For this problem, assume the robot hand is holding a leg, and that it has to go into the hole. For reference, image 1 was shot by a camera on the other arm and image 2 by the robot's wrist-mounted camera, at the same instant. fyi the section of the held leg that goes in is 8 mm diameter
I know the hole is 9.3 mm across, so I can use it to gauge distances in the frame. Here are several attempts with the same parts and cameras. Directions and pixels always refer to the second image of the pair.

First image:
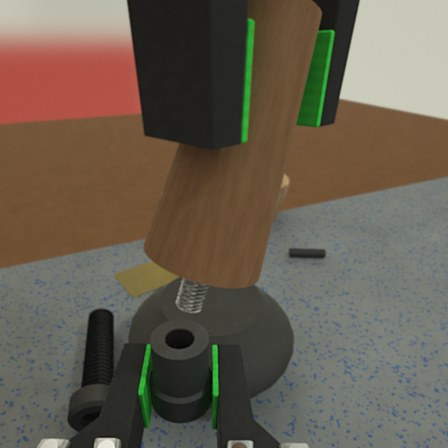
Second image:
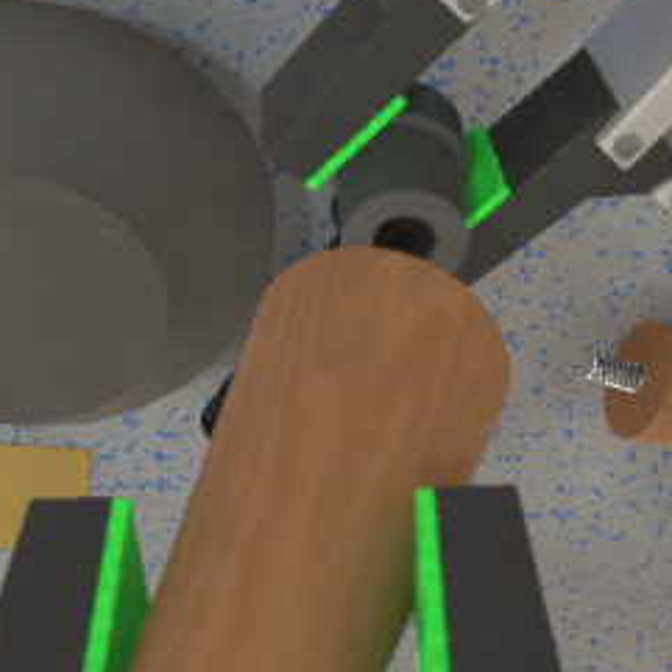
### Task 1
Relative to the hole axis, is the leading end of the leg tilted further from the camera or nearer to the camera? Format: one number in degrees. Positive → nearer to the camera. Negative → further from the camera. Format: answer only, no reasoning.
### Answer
-6

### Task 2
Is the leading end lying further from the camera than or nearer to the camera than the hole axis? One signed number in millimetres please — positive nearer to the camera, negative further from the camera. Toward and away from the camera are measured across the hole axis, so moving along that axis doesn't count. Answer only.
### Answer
4.4

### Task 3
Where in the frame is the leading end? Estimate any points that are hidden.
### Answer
[408, 287]

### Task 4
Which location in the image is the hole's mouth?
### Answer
[404, 242]

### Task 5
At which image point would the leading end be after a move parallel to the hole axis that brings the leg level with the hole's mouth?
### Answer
[403, 219]

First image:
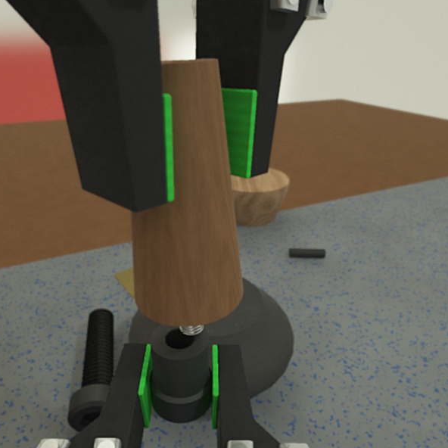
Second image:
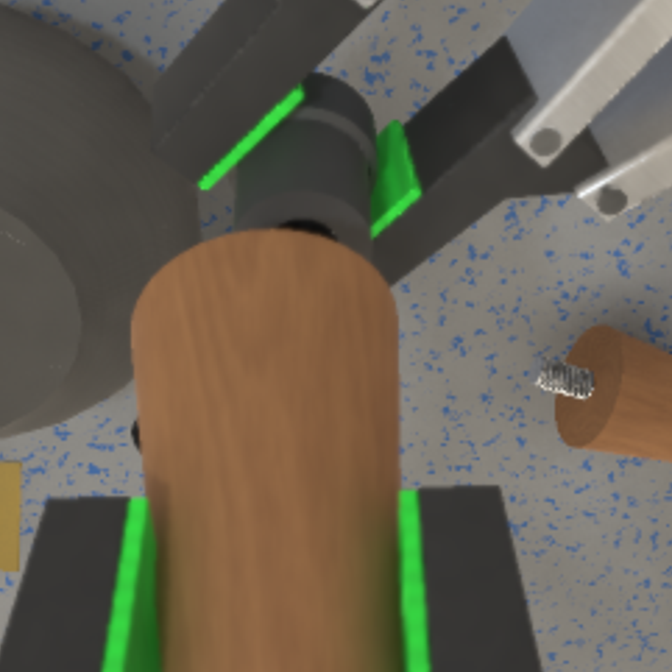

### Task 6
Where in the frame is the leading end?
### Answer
[262, 254]

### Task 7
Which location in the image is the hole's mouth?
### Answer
[302, 247]

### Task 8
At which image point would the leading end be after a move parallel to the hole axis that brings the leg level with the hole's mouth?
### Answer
[262, 248]

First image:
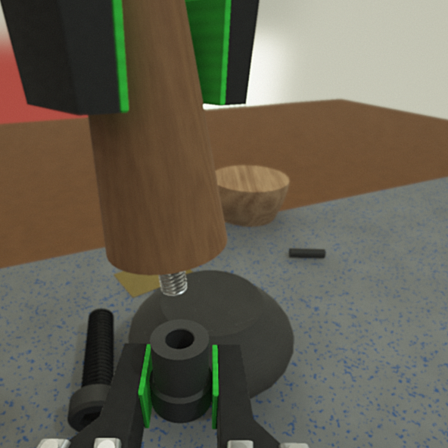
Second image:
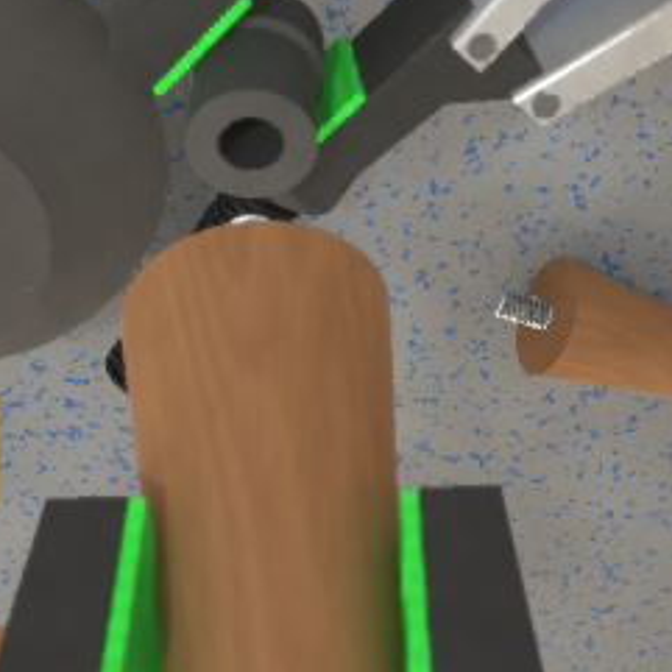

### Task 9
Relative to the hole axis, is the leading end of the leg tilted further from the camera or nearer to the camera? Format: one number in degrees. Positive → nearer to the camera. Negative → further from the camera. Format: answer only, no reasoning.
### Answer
3

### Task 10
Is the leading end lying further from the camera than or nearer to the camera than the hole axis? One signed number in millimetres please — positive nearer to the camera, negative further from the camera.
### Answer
-1.3

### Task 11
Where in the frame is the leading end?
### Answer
[250, 235]

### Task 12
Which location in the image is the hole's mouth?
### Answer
[251, 145]

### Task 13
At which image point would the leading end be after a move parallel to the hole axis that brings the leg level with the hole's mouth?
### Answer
[253, 153]

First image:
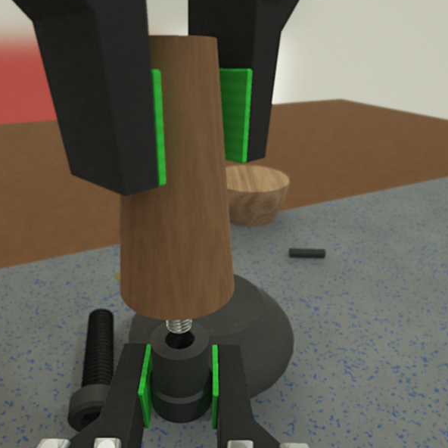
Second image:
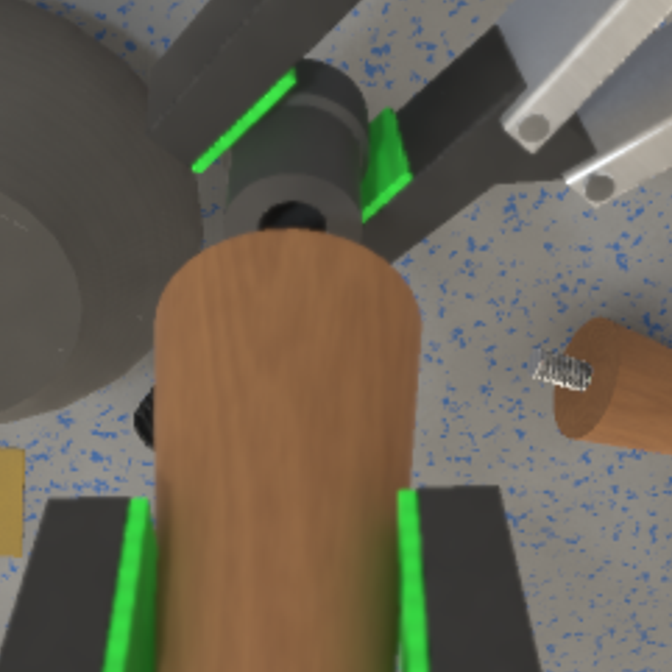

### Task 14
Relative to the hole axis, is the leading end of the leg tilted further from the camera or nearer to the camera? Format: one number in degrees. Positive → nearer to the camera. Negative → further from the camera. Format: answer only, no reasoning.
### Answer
0

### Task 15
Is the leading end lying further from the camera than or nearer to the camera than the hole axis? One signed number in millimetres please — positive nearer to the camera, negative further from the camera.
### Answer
0.0

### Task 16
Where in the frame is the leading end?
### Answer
[292, 253]

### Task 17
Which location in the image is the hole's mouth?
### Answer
[293, 229]

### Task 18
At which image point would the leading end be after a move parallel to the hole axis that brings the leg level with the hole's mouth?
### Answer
[293, 229]

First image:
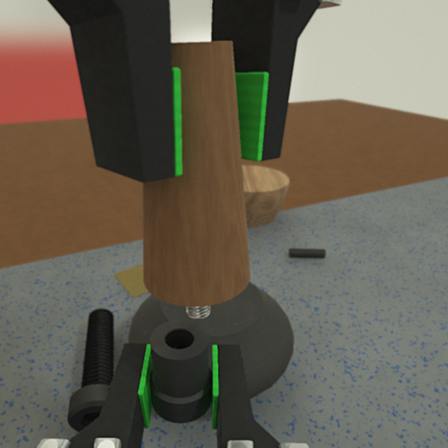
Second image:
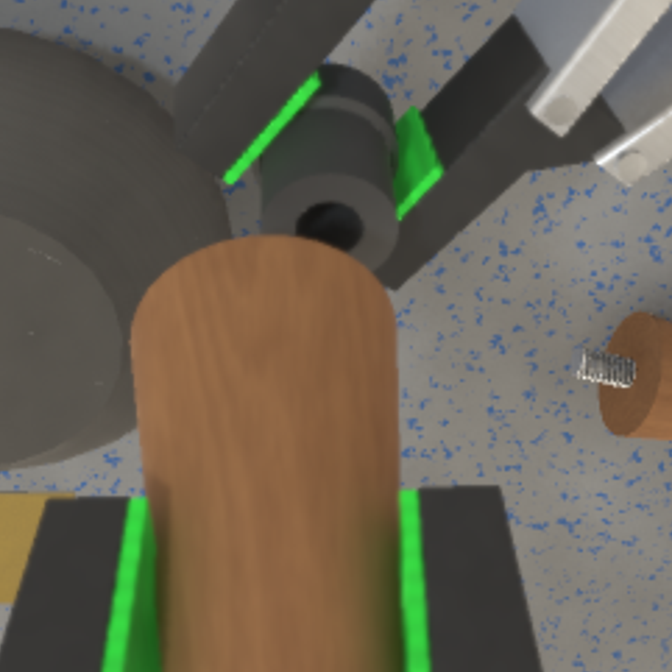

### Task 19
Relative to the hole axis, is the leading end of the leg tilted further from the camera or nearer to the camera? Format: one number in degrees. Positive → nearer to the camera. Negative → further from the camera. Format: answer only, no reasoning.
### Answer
0

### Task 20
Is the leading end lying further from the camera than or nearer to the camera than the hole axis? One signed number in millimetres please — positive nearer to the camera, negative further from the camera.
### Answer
-1.9

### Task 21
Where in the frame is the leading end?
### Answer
[261, 265]

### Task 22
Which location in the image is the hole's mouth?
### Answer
[329, 230]

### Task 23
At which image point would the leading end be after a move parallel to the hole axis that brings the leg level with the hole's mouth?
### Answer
[261, 243]

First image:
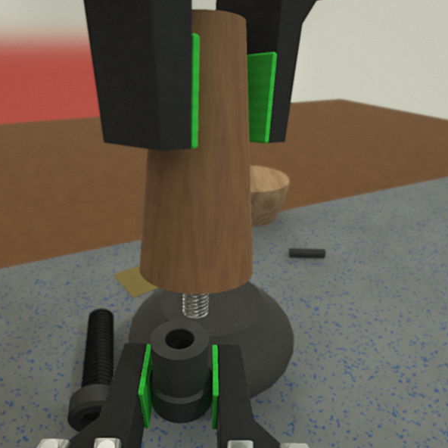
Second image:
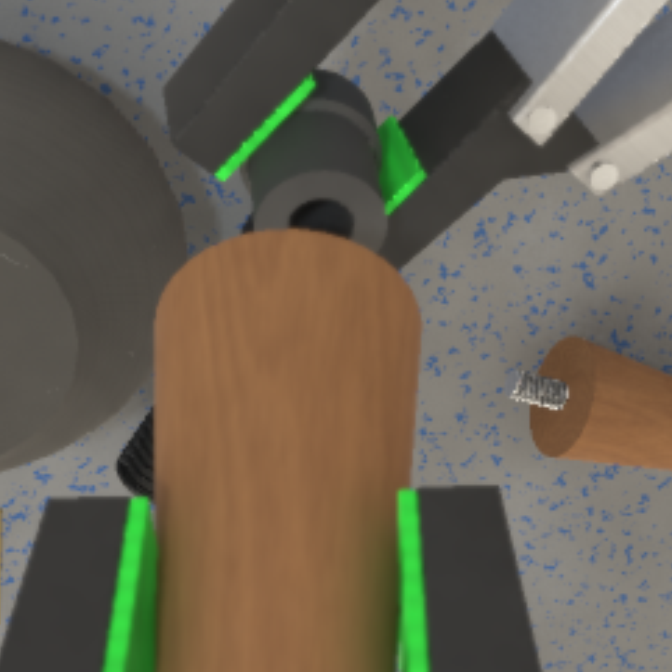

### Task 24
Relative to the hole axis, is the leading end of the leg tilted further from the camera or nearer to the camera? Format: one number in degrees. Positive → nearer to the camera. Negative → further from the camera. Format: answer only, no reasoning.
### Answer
3

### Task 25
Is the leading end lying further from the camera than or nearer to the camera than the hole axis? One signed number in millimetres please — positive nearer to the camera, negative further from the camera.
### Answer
3.0

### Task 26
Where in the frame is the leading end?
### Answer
[292, 253]

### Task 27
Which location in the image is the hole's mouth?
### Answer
[321, 227]

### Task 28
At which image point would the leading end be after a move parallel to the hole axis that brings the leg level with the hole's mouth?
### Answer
[287, 214]
